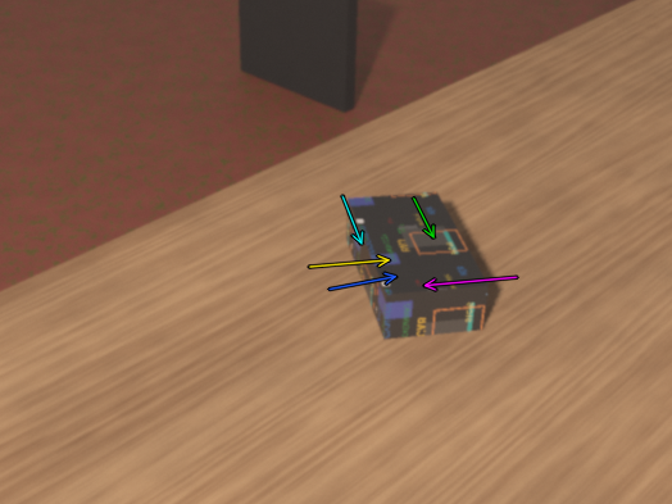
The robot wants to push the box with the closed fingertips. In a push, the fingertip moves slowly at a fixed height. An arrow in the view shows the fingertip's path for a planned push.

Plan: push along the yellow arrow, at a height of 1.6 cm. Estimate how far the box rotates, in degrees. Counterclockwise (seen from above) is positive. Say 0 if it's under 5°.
0
